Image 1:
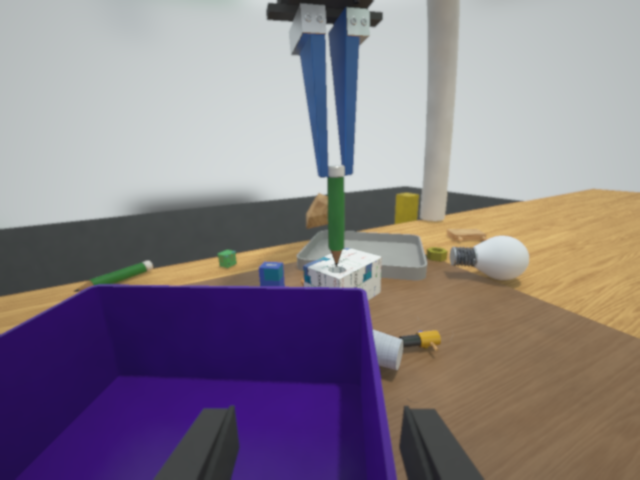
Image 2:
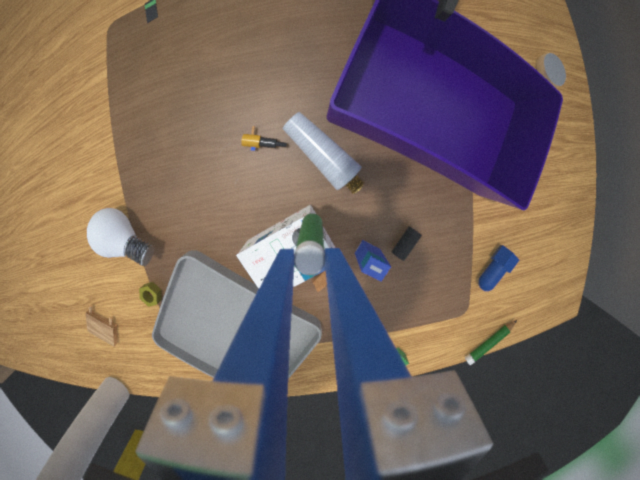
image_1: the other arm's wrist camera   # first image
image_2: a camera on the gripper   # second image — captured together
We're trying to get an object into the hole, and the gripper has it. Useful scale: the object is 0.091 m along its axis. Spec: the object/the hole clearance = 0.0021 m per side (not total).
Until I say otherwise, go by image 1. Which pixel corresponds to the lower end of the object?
[336, 266]

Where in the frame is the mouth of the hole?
[337, 269]

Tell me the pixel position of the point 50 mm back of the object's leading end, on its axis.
[336, 214]

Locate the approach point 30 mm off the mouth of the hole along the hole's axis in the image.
[336, 241]

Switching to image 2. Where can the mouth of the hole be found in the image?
[303, 238]

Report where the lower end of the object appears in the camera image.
[312, 217]

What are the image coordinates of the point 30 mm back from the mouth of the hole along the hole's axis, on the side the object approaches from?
[301, 249]

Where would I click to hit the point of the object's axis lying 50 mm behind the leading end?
[311, 236]

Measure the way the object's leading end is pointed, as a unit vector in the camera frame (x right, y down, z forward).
[-0.01, -0.30, 0.95]

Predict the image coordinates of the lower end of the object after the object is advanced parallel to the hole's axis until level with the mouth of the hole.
[312, 214]

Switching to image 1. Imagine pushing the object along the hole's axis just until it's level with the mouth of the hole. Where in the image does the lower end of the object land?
[336, 278]

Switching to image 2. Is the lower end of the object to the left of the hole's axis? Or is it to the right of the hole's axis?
Right

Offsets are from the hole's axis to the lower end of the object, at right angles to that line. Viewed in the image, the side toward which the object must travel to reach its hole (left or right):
Left

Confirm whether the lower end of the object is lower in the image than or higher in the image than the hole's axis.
Higher

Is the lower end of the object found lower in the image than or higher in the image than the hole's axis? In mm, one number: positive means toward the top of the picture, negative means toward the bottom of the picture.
20.2

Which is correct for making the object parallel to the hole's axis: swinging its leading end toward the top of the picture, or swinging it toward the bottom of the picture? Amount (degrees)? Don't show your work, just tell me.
0°
